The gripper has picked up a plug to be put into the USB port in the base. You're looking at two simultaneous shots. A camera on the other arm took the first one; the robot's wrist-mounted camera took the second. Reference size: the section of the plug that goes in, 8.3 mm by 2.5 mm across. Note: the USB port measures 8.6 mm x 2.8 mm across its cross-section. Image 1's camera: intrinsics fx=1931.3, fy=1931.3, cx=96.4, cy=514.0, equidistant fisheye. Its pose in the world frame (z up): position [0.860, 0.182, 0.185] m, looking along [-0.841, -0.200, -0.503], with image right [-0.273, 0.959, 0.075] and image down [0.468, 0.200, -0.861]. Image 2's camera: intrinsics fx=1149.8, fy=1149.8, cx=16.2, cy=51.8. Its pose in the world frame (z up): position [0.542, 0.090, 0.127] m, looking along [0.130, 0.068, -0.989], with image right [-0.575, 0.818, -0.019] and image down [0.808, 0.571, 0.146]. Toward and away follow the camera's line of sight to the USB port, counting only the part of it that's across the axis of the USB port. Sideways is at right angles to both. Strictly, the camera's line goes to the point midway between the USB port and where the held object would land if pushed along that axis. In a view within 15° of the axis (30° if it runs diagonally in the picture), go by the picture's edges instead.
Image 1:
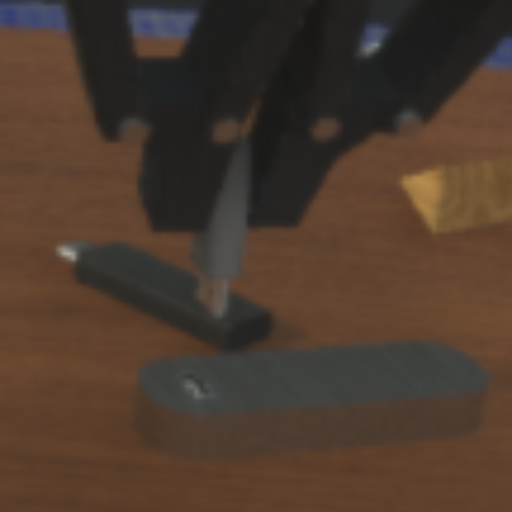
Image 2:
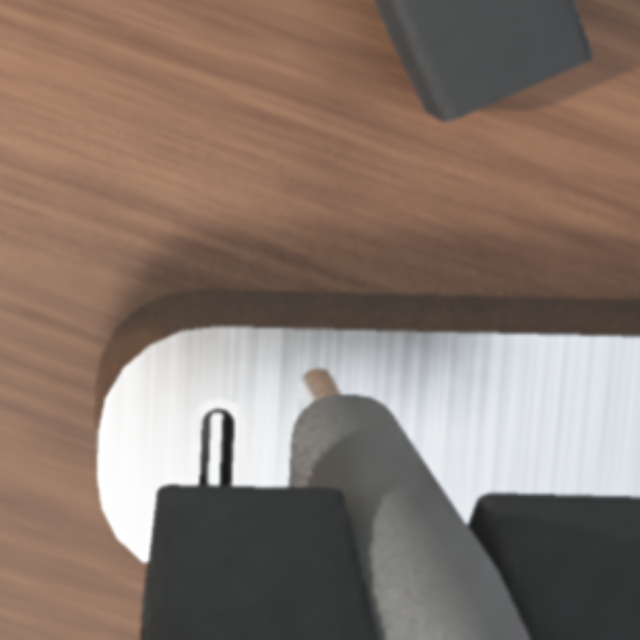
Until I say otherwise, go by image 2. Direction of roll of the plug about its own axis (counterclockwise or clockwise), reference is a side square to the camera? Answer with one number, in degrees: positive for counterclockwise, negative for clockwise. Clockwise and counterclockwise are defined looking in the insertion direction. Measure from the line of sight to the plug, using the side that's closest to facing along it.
-28
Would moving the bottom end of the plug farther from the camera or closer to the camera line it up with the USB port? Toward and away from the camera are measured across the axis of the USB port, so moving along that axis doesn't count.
farther
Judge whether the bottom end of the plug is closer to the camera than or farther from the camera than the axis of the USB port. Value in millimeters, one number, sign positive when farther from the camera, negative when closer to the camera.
-5.9
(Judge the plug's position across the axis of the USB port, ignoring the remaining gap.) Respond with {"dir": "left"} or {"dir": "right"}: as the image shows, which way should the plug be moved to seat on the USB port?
{"dir": "left"}
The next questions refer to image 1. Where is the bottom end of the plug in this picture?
[210, 305]
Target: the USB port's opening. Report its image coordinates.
[195, 385]
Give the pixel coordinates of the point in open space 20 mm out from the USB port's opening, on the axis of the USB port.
[207, 277]
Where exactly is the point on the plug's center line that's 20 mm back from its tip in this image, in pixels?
[222, 196]
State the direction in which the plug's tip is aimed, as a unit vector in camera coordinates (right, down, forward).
[-0.08, 0.86, 0.50]
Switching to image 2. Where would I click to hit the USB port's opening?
[216, 457]
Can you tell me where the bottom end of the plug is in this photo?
[314, 423]
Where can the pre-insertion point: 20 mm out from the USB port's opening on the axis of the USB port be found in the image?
[265, 614]
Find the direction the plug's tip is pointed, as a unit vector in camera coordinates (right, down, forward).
[0.02, -0.15, 0.99]
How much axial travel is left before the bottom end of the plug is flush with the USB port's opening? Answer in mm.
10.8 mm
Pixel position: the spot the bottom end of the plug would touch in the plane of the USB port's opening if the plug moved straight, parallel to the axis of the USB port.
[282, 359]
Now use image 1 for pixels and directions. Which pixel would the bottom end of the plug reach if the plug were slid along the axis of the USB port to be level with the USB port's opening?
[204, 362]
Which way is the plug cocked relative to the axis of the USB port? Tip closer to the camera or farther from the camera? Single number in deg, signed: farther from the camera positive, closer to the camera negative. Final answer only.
0
